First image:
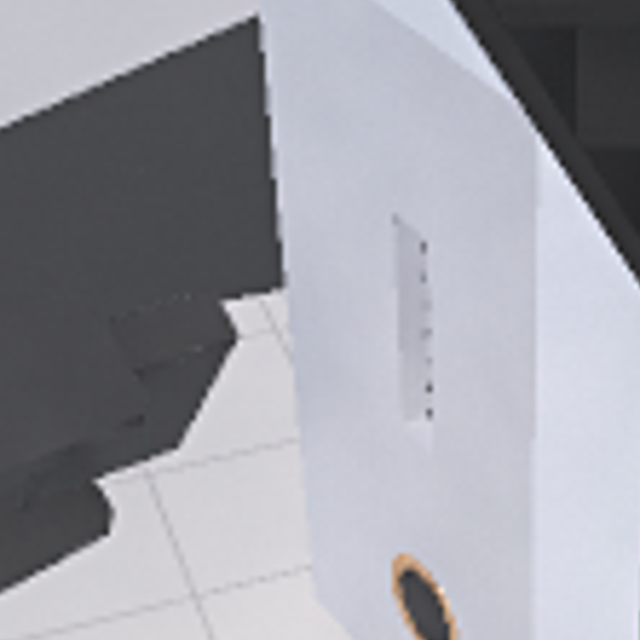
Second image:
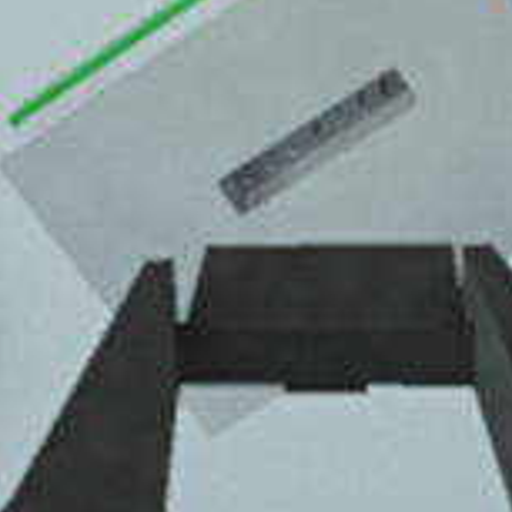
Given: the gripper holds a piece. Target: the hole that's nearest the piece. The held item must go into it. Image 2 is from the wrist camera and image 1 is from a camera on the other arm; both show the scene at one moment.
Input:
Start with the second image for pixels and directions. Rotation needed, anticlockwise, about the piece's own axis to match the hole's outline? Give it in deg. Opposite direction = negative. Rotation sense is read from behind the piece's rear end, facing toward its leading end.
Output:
32
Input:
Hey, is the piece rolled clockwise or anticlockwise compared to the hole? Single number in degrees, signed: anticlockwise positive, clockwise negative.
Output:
-32
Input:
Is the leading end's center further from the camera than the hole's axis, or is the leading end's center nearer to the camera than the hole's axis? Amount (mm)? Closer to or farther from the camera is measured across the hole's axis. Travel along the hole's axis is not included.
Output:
further, 6.8 mm
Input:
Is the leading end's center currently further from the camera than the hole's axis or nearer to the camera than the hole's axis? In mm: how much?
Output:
further, 6.8 mm
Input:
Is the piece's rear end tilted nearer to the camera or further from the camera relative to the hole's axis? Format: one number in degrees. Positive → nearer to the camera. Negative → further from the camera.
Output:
-2
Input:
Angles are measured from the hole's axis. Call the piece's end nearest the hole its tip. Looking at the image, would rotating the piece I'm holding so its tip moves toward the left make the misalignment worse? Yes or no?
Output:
No
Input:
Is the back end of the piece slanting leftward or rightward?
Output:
It slants leftward.
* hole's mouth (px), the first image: (414, 339)
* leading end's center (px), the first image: (195, 372)
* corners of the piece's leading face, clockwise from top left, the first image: (214, 284), (241, 336), (179, 450), (155, 403)
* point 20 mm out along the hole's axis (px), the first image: (271, 398)
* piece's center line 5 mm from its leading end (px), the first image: (157, 385)
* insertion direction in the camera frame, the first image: [0.80, -0.40, 0.44]
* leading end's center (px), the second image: (329, 265)
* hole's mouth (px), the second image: (316, 142)
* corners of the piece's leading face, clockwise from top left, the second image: (204, 243), (454, 241), (455, 288), (207, 289)
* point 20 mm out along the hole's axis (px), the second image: (317, 197)
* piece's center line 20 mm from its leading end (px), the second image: (324, 352)
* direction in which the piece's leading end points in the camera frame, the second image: [0.08, -0.24, 0.97]
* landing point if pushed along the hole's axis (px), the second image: (326, 185)
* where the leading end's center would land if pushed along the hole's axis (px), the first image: (384, 296)
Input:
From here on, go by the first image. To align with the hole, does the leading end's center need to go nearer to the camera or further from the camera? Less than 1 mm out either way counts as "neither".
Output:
nearer
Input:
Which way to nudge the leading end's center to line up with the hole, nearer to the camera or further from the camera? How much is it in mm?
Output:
nearer, 3.2 mm
